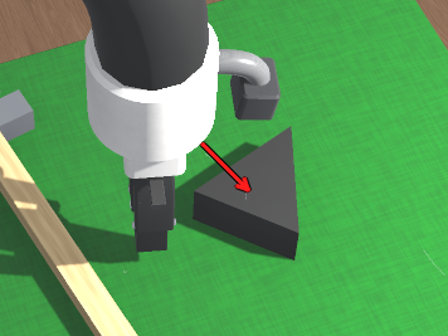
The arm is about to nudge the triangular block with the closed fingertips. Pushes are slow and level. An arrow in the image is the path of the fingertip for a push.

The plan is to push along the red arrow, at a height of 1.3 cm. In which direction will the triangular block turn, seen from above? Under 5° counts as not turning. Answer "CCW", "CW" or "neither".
neither
